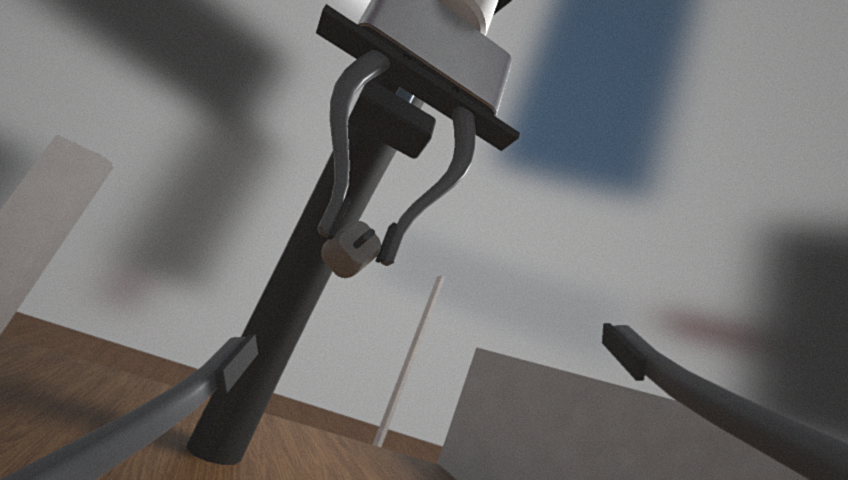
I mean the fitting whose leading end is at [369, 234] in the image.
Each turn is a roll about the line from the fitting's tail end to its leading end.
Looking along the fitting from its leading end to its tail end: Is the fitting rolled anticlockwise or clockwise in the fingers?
Clockwise
